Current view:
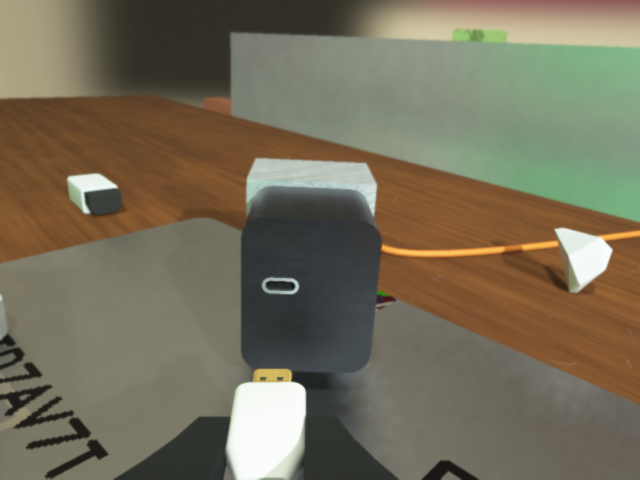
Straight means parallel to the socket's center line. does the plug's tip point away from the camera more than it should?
no
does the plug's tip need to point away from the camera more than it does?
yes
